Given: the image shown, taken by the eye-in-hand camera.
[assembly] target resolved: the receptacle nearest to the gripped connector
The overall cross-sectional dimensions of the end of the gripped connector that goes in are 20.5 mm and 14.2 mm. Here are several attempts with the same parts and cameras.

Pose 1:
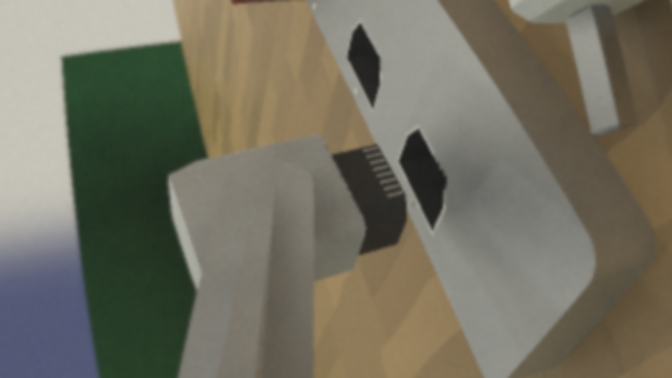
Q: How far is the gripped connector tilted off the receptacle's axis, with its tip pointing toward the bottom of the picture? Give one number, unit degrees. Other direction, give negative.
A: -5

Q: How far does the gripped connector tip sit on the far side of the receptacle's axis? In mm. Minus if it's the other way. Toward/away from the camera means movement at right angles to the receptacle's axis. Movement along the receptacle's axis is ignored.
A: 1.0

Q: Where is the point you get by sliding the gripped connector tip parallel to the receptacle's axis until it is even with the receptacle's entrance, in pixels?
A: (422, 183)

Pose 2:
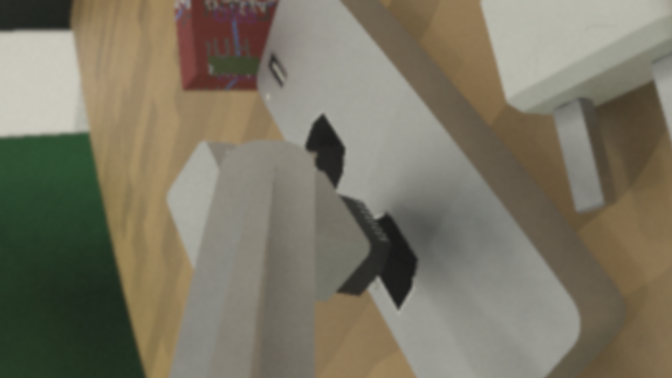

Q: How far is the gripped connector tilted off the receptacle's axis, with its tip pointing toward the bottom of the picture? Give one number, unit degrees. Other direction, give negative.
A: 13

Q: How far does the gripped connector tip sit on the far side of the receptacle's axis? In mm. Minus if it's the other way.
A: 3.0

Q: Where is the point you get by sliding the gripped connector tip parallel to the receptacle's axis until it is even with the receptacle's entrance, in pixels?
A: (381, 241)

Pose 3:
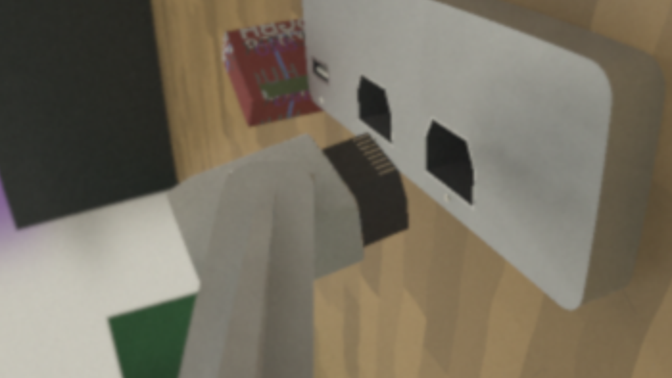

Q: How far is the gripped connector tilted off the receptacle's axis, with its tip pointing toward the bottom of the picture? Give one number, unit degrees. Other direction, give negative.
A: -7

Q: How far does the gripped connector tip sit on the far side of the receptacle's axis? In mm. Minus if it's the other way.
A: -3.9

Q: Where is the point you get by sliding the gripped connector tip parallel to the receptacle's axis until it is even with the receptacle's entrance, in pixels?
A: (457, 157)
